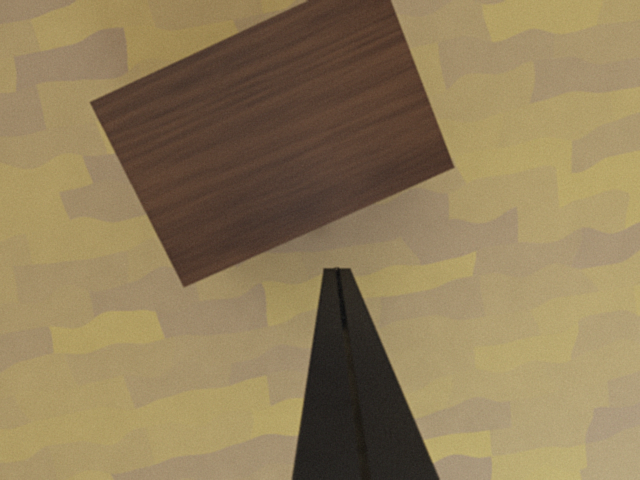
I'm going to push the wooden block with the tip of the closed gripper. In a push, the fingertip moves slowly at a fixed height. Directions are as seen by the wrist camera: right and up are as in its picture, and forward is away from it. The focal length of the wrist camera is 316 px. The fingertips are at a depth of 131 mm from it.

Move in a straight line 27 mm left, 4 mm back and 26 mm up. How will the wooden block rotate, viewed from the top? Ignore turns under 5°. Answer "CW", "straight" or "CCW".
CW
